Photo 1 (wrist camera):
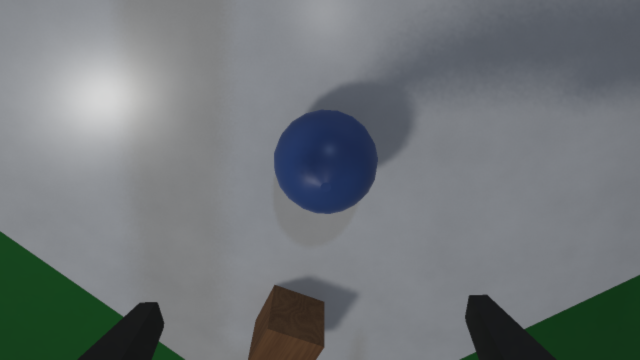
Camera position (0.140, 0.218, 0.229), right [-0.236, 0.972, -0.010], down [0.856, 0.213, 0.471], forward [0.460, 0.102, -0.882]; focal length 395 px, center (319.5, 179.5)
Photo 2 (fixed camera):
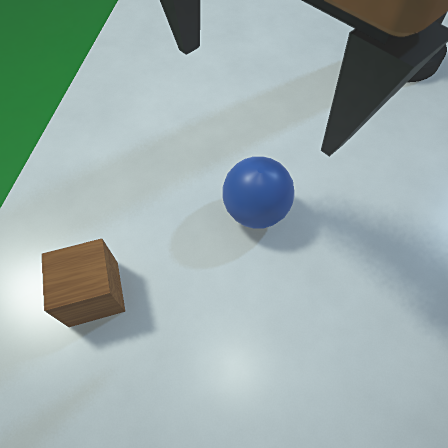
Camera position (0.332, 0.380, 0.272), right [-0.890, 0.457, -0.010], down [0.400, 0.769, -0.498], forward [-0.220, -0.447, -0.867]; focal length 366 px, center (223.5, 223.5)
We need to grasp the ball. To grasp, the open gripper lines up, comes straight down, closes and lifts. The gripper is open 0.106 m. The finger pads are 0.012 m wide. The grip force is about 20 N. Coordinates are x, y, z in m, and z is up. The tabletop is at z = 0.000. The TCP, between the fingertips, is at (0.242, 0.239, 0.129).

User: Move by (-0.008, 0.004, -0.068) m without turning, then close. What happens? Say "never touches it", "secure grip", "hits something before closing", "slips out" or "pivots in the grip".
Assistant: never touches it

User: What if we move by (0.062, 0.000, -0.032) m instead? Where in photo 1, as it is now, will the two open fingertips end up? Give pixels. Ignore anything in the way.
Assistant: (178, 351) and (393, 347)

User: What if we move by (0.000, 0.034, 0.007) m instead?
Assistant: (254, 345) and (568, 339)

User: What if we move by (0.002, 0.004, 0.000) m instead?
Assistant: (171, 317) and (474, 311)

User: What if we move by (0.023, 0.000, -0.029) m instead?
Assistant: (182, 298) and (423, 292)
